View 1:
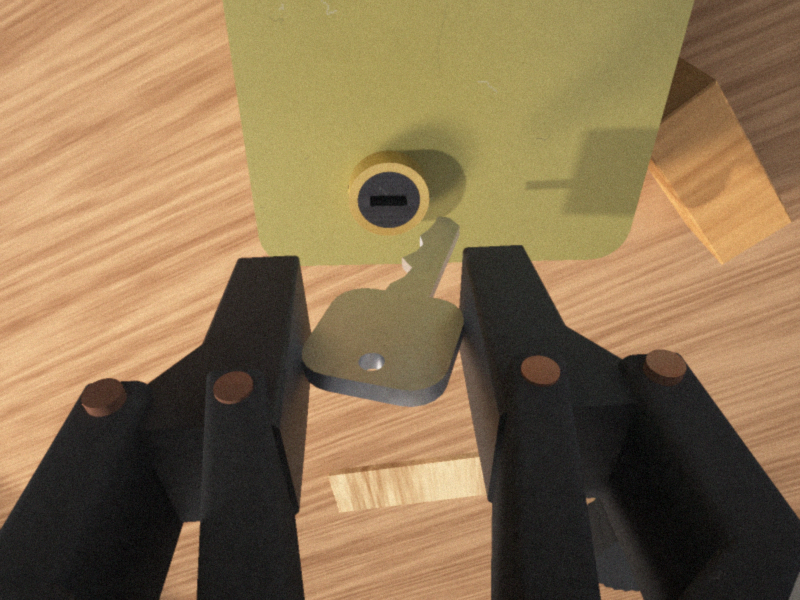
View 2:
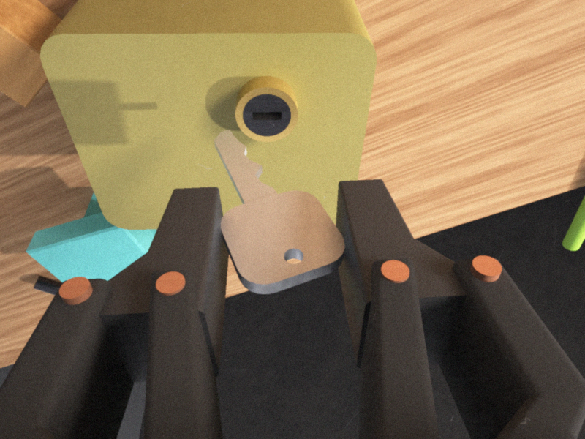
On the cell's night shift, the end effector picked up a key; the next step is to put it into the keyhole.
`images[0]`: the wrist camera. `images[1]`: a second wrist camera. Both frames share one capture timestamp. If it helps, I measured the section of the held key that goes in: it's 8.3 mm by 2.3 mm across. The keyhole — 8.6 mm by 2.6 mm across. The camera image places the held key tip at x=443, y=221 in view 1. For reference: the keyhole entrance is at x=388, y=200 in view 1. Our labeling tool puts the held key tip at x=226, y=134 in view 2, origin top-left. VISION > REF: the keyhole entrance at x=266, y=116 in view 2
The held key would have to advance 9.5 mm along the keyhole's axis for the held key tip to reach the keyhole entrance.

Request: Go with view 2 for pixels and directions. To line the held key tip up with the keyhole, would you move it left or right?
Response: Right
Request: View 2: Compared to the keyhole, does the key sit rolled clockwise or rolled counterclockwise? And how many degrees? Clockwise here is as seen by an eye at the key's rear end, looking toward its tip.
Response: Counterclockwise, 2 degrees
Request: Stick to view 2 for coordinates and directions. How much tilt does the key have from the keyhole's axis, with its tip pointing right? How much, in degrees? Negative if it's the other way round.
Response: -20
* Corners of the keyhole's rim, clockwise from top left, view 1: x=370, y=195, x=407, y=195, x=407, y=205, x=370, y=206
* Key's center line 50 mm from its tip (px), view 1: x=368, y=376
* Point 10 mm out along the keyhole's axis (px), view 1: x=390, y=222
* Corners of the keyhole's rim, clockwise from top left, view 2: x=252, y=112, x=281, y=111, x=281, y=119, x=252, y=120
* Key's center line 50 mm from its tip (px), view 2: x=296, y=266
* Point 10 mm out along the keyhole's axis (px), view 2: x=267, y=135
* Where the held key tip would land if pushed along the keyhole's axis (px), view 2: x=227, y=115
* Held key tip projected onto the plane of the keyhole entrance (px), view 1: x=438, y=201
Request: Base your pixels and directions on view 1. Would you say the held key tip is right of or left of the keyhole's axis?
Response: Right
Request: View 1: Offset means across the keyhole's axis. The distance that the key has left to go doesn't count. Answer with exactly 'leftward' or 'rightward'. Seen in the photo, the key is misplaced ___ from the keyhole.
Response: rightward
